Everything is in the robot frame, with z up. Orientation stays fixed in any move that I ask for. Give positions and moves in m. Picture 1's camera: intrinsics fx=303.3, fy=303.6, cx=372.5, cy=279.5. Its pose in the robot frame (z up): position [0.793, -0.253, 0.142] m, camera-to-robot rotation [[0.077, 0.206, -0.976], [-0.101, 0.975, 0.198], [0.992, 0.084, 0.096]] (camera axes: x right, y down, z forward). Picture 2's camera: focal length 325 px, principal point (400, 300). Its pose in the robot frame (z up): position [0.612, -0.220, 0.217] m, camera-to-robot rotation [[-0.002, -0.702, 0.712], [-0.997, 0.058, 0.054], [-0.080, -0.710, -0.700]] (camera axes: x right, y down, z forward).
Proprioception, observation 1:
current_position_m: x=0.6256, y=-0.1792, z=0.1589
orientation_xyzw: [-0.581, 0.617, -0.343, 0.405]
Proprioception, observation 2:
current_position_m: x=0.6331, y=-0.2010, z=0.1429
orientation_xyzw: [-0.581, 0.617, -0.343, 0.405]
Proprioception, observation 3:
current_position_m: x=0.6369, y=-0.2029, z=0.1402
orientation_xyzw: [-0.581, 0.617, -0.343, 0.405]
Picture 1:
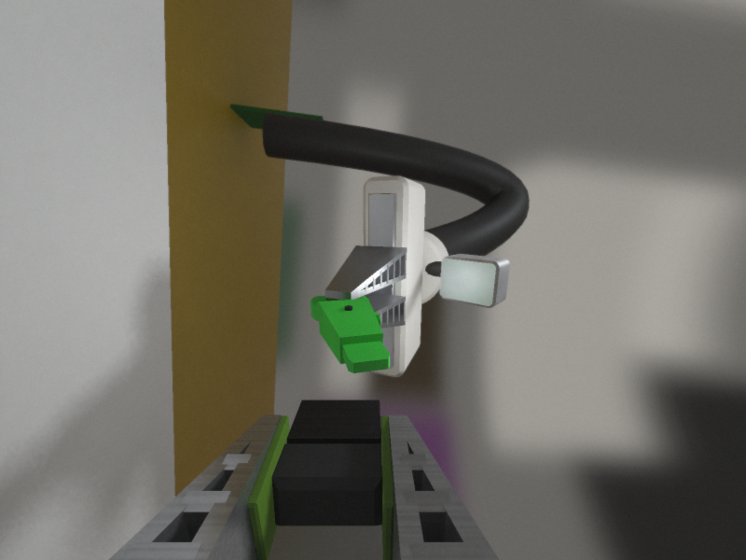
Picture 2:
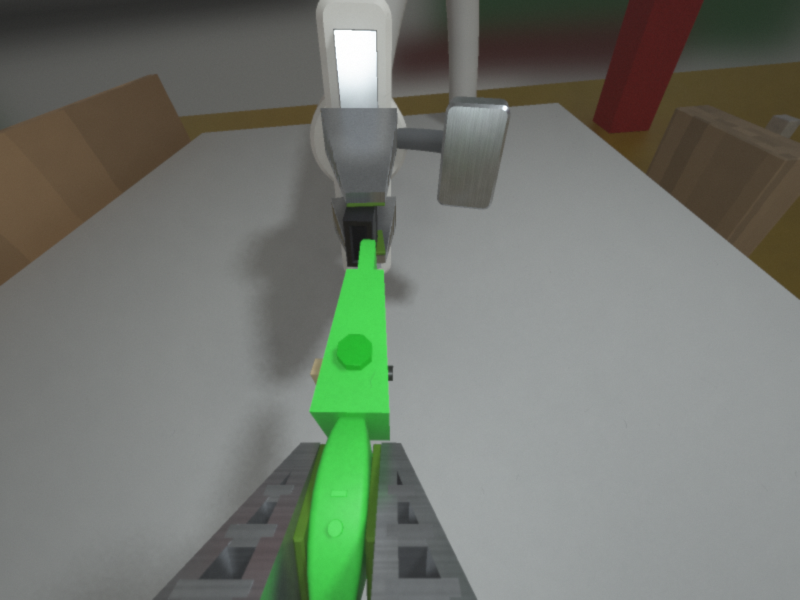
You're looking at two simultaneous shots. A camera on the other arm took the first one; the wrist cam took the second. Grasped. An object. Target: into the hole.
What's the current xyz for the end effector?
x=0.6369, y=-0.2029, z=0.1402

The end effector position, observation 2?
x=0.6331, y=-0.2010, z=0.1429

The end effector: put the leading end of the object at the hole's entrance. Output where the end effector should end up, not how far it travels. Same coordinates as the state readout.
x=0.6549, y=-0.1962, z=0.1312
